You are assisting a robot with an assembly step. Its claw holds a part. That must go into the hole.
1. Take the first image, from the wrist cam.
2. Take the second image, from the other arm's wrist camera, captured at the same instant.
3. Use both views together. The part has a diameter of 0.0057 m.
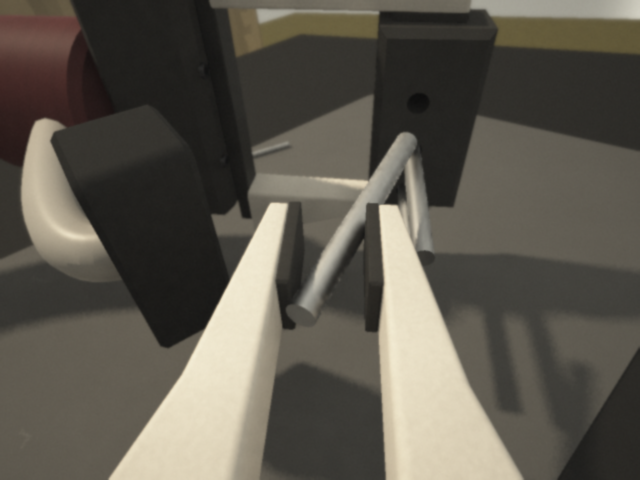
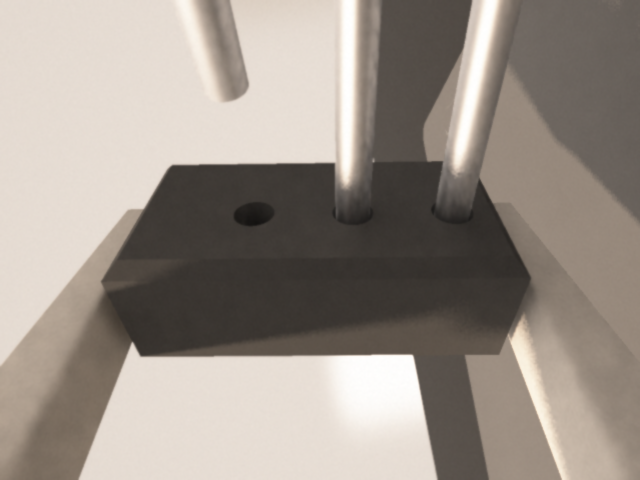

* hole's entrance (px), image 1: [418, 103]
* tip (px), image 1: [406, 142]
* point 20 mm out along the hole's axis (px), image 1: [423, 136]
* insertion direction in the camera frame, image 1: [0.08, -0.69, 0.72]
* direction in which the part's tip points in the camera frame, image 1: [0.41, -0.63, 0.66]
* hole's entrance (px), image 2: [254, 213]
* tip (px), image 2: [226, 86]
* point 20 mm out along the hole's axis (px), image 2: [234, 94]
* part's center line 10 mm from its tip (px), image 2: [202, 5]
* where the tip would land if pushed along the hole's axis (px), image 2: [251, 230]
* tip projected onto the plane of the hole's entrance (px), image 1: [402, 103]
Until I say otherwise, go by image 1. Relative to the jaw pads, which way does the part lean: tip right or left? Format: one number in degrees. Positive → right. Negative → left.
+22
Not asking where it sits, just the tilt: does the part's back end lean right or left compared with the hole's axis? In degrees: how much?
left, 19°
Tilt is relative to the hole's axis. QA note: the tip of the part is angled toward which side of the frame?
Right
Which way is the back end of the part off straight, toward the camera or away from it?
Toward the camera, by 5°.
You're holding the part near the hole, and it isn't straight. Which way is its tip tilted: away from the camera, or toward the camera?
away
